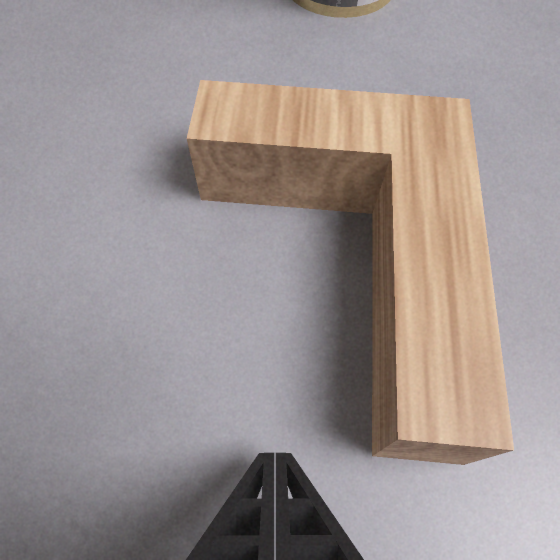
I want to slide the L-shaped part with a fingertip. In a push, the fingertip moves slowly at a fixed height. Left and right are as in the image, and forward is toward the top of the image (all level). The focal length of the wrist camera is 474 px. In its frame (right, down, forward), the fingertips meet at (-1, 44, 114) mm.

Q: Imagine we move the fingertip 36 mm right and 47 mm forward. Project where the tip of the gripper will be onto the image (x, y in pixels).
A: (400, 287)

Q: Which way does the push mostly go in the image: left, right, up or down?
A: up

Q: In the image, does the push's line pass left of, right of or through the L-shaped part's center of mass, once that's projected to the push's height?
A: Right of it

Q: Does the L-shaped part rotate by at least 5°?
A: Yes
